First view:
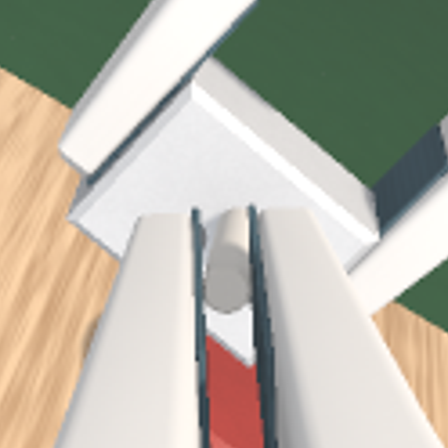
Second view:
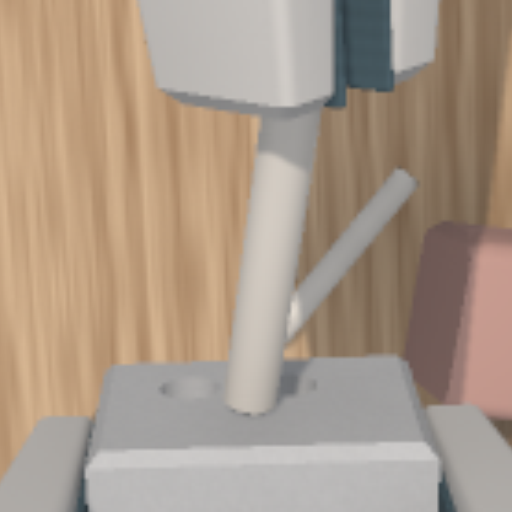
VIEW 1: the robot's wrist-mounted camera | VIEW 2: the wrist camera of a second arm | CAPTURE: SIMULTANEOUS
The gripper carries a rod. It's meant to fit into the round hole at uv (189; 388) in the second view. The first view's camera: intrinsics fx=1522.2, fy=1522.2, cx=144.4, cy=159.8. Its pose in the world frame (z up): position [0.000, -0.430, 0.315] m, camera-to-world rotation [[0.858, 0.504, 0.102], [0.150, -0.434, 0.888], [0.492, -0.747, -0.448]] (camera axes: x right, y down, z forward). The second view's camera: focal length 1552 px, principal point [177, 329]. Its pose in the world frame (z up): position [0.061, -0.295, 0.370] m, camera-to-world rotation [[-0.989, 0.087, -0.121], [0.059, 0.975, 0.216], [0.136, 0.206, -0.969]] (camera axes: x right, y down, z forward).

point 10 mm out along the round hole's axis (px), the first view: [237, 317]
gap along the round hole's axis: 0.6 mm
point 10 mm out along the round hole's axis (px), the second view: [185, 295]
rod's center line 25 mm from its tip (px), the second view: [282, 170]
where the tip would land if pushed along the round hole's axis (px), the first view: [237, 225]
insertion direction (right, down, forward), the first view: [0.09, -0.35, 0.93]
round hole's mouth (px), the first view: [240, 284]
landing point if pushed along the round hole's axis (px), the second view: [249, 409]
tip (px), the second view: [249, 402]
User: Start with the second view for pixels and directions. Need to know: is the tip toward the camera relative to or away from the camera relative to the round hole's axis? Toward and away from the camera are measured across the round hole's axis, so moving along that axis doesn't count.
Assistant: toward
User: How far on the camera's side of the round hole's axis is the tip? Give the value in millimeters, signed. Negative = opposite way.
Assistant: 6.3
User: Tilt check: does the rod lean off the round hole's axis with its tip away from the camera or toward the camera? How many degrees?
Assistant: away, 10 degrees
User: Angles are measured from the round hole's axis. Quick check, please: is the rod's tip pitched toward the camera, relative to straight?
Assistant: No
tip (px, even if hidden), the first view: [237, 226]
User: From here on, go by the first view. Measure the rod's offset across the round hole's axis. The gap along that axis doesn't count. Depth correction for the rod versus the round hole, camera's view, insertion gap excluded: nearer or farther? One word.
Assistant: farther
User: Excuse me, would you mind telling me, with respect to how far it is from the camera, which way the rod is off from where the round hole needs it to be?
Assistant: Too near the camera
